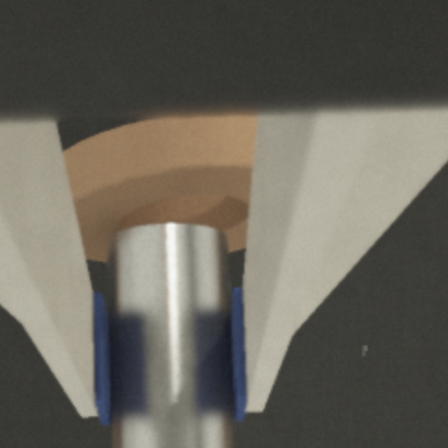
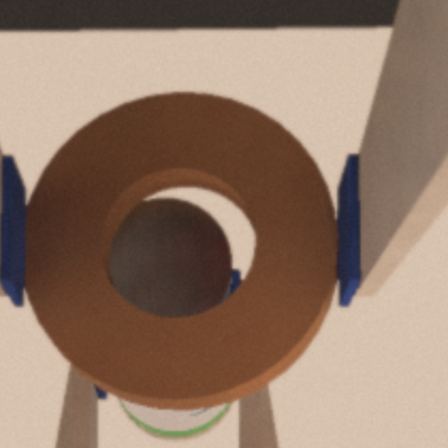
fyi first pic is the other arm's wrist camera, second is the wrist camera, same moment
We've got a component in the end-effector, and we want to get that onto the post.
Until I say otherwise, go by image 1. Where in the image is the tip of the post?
[167, 240]

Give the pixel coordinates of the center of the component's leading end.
[183, 219]

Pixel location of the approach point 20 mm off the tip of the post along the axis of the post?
[163, 95]

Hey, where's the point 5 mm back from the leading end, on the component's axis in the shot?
[178, 183]

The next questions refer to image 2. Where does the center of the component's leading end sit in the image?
[183, 259]

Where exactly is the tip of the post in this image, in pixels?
[165, 262]

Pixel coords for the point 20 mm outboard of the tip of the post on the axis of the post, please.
[161, 221]

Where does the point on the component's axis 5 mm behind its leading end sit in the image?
[178, 246]

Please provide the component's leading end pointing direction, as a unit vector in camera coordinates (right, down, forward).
[0.12, 0.22, 0.97]

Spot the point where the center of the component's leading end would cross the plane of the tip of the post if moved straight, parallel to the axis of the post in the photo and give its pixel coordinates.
[184, 264]

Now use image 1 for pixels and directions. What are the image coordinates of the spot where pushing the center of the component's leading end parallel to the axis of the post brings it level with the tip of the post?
[184, 239]

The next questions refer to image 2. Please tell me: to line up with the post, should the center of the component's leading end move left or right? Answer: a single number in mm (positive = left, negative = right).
+2.3

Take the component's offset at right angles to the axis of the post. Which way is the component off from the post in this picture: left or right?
right

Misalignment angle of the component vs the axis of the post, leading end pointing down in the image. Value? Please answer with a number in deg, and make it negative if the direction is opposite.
+4

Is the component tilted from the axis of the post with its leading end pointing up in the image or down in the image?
down
